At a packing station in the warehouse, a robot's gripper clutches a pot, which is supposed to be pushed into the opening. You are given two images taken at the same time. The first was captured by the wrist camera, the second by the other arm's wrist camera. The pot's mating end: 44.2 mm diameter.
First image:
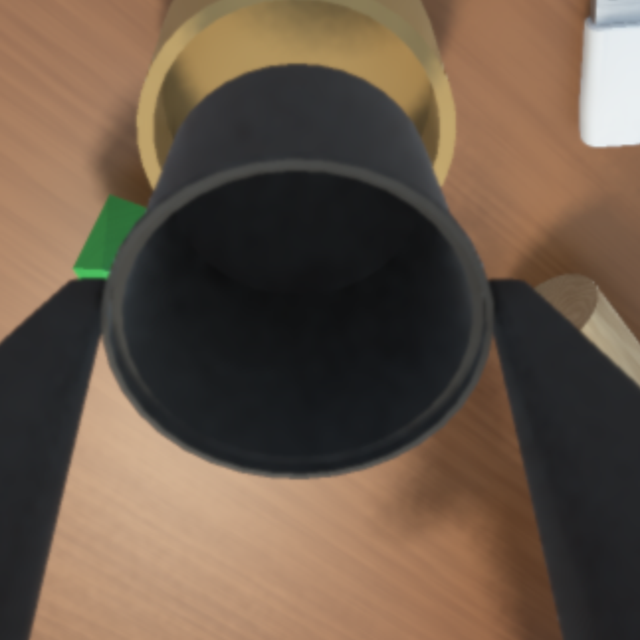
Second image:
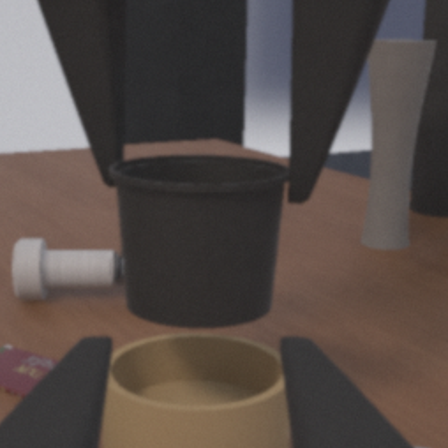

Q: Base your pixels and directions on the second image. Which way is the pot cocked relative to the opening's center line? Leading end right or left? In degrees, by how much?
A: 0°
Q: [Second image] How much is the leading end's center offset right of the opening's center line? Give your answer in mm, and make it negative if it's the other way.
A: 0.6
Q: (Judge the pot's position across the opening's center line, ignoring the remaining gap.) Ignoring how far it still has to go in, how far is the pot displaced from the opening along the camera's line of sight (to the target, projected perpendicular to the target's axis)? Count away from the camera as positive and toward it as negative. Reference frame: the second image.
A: +0.8 mm
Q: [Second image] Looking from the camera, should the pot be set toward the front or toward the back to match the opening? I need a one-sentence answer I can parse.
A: It should be set toward the front.
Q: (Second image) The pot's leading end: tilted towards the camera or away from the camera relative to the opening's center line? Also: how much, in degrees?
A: 0°
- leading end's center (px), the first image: (297,187)
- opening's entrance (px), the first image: (296,137)
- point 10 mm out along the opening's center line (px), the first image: (296,162)
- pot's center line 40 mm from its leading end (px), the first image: (297,328)
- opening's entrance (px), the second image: (196,367)
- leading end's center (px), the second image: (199,303)
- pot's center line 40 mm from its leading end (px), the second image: (200,172)
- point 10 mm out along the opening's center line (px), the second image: (196,337)
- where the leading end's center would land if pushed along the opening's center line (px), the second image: (198,366)
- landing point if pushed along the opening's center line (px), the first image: (298,132)
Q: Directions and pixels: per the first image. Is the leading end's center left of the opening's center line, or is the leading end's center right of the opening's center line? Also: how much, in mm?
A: right, 0.2 mm
